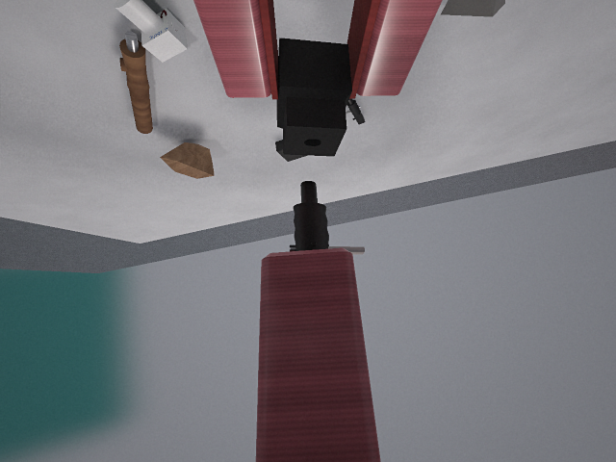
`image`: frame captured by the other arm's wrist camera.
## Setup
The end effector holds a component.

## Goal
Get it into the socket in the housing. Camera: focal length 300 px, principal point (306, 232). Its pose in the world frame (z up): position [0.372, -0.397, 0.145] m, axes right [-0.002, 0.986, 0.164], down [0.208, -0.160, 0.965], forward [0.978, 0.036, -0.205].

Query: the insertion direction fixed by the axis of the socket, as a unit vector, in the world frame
[0.04, 0.13, -0.99]

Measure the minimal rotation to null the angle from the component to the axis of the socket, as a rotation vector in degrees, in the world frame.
[1, 15, 2]

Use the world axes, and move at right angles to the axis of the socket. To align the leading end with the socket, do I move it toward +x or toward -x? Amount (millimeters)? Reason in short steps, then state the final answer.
Move to the right ≈ 1.5 mm, along [-0.03, 0.99, 0.13]
Move further from the camera ≈ 0.3 mm, along [1.00, 0.03, 0.04]
x: 1.5 × -0.03 + 0.3 × 1.0 = 0.3 mm
Final answer: 0.3 mm +x

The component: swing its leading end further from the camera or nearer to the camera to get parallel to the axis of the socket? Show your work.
Leading end at (308, 184)
10 mm back along its center line: (310, 220)
If it were straight, that would be at (309, 225)
The difference has a component of 3.2 px nearer to the camera
At about 1.25 px/mm, that's 3.2 / 1.25 = 2.6 mm
Its rear end leans asin(2.6 / 10) = 15° that way, so its leading end points further from the camera
Final answer: Nearer

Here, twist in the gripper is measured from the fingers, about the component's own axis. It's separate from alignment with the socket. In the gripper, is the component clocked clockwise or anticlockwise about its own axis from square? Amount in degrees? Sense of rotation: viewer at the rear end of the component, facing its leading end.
Unclear from this view: somewhere between 34 degrees clockwise and 5 degrees clockwise. I'd look again from closer, or from another side.
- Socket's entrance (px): (312, 142)
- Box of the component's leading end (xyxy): [300, 180, 316, 187]
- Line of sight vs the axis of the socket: 59 degrees
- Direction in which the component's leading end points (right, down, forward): [-0.05, -0.87, 0.49]
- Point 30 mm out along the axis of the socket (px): (317, 264)
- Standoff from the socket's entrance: 11.1 mm
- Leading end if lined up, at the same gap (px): (314, 184)
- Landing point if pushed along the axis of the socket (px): (306, 142)
